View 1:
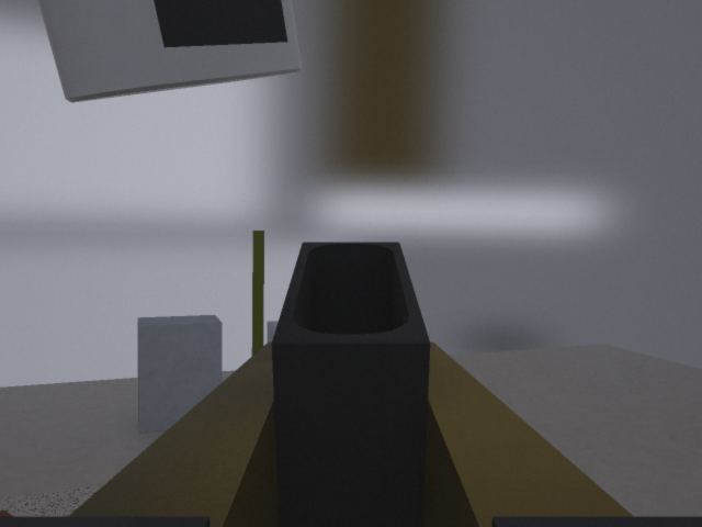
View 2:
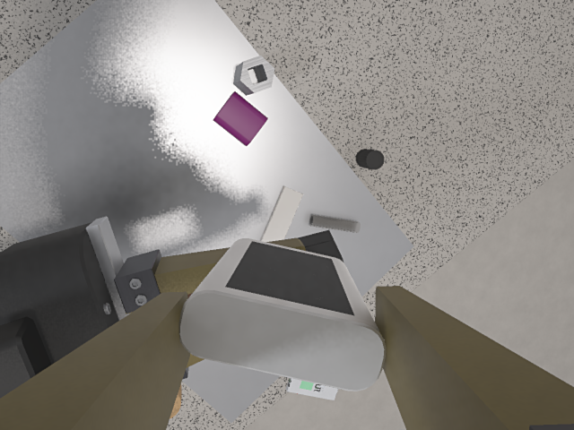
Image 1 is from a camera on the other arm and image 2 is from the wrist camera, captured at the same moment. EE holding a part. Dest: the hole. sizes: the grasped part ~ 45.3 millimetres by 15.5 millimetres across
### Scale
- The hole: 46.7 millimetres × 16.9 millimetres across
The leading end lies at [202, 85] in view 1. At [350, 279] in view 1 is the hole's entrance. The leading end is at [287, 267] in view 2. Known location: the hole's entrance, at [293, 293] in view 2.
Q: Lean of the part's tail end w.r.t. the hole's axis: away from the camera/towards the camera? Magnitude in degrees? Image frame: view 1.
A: 0°
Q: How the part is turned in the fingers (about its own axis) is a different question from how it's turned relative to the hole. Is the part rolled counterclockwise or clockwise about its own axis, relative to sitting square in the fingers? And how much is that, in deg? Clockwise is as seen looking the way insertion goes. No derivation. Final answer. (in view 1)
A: Clockwise, 14°
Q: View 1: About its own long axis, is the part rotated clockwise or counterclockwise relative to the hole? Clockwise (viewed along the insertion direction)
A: Clockwise
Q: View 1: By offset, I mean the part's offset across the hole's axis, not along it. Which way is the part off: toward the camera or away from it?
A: Away from the camera, 4.8 mm.
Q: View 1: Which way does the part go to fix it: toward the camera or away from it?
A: Toward the camera, 4.8 mm.
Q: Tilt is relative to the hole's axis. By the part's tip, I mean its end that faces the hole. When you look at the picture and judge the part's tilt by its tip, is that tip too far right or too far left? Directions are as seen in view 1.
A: The tip is too far right.
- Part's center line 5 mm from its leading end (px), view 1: [195, 51]
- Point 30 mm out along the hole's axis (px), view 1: [350, 97]
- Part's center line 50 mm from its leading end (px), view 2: [284, 304]
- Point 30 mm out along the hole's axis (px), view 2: [297, 322]
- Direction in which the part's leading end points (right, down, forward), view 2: [0.02, -0.10, 1.00]
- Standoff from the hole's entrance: 31.8 mm
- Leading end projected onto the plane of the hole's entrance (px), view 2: [284, 243]
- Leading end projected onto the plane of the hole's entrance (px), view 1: [215, 275]
